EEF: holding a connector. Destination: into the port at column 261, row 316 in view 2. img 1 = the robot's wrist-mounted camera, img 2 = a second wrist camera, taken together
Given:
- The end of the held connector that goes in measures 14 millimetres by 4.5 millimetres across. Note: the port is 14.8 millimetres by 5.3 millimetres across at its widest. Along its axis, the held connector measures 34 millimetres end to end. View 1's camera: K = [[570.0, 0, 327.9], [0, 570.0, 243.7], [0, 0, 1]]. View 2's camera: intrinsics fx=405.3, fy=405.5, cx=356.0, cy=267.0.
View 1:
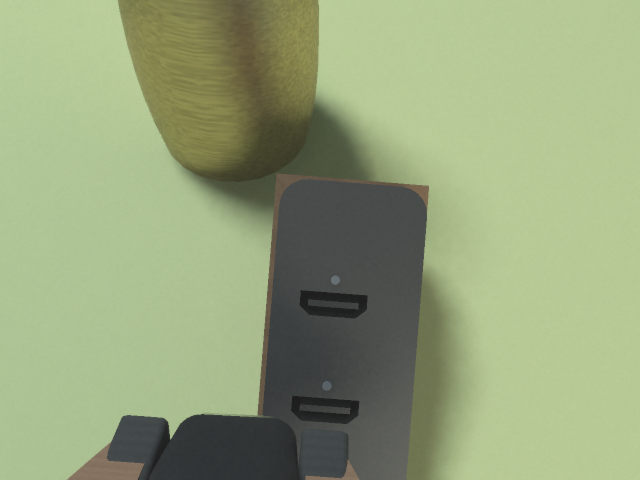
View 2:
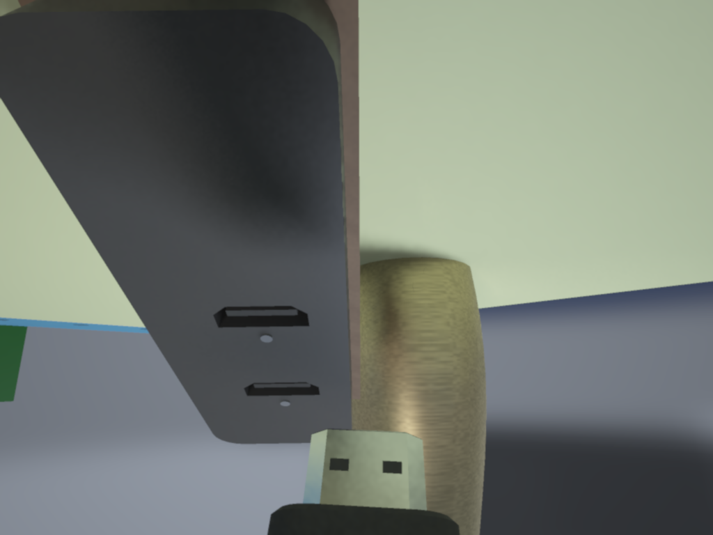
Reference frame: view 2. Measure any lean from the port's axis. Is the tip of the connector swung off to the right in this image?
Yes.
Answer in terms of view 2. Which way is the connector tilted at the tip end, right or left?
Right
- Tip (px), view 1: [240, 426]
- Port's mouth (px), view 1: [324, 410]
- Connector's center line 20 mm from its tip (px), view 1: [229, 468]
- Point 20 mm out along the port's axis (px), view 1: [325, 441]
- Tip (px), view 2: [366, 436]
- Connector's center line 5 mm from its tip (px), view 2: [365, 478]
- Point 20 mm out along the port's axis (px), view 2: [235, 446]
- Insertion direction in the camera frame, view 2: [-0.01, -0.71, 0.70]
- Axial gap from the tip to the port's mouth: 18.5 mm
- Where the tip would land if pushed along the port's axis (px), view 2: [363, 320]
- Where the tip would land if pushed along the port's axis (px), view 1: [252, 399]
